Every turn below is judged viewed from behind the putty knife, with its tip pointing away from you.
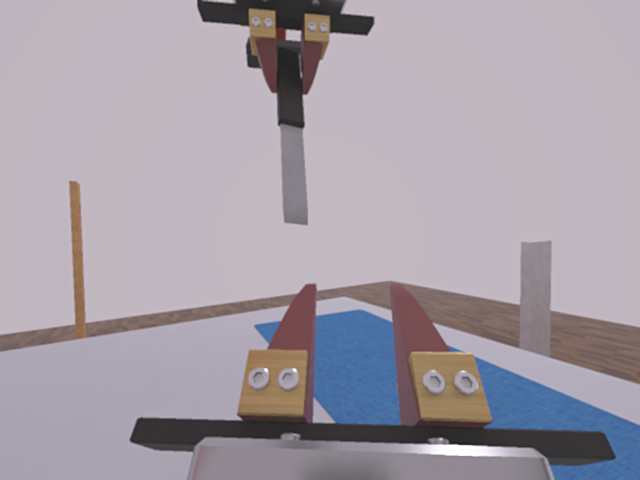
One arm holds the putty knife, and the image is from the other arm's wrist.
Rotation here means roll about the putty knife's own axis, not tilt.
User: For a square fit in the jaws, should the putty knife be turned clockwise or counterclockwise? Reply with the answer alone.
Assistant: clockwise
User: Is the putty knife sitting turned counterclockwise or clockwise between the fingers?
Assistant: counterclockwise
